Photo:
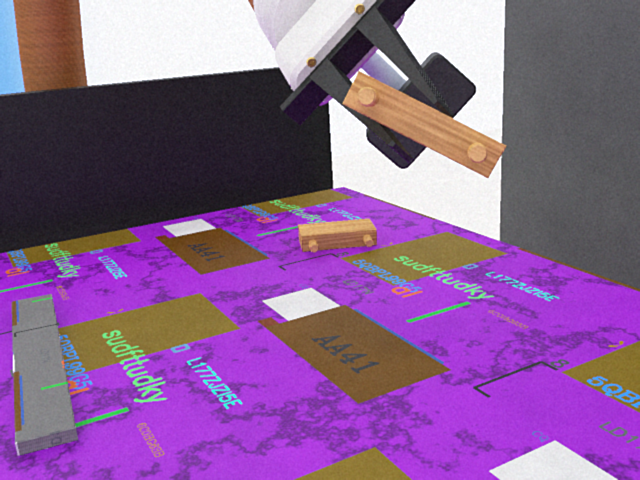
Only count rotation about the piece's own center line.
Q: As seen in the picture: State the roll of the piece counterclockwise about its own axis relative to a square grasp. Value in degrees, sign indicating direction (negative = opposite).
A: 17
